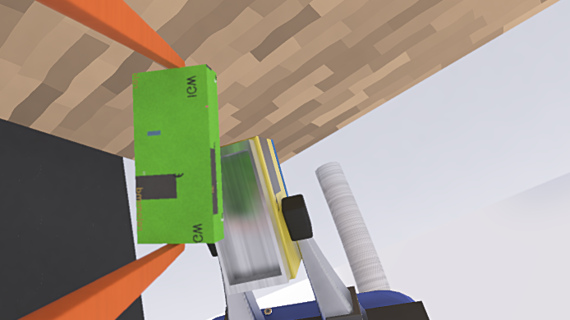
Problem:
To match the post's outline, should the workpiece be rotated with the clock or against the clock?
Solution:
against
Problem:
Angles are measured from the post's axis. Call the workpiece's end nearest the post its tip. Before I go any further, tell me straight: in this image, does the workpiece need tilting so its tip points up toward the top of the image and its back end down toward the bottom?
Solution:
Yes
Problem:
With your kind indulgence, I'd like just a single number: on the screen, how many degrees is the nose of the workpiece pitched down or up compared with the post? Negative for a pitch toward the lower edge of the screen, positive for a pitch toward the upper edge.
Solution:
-4°
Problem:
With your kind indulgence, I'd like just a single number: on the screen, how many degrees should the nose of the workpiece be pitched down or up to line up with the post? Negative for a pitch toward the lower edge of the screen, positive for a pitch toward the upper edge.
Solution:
+4°
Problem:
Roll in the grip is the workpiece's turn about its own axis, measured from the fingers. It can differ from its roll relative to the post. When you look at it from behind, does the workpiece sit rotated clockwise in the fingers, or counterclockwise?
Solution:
counterclockwise
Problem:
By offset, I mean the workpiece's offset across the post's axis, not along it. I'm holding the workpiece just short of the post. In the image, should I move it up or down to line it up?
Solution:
down
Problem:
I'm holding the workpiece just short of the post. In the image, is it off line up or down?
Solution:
up
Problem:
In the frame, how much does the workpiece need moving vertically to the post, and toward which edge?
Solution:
27.7 mm, toward the bottom edge
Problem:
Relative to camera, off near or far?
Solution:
Far
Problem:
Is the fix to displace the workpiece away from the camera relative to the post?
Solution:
No
